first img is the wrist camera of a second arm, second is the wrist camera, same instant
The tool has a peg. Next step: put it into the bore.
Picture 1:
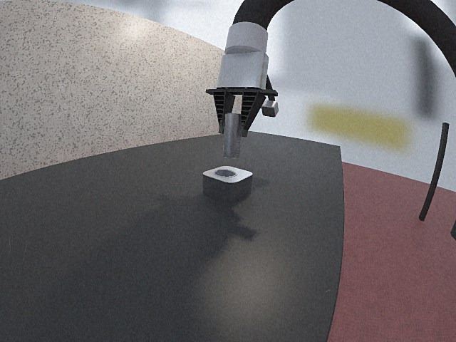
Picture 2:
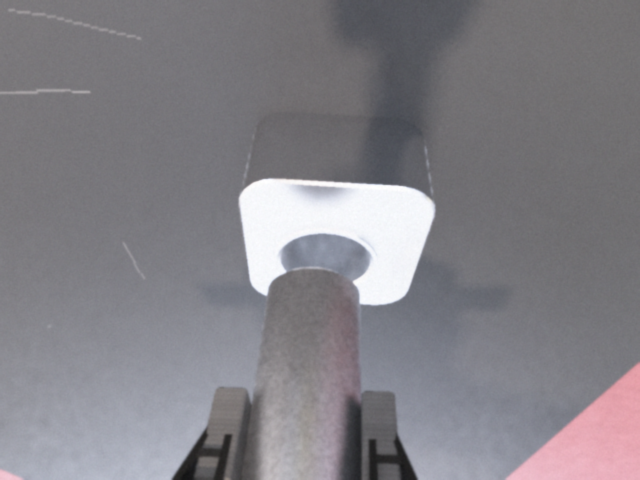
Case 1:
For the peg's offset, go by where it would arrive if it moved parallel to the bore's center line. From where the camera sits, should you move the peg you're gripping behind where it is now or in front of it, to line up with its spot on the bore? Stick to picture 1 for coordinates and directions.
In front
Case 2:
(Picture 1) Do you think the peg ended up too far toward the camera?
No
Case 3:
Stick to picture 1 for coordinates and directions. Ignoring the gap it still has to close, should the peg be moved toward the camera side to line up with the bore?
Yes
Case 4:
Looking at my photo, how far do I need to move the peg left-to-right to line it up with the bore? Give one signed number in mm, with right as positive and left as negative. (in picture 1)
-7.5 mm
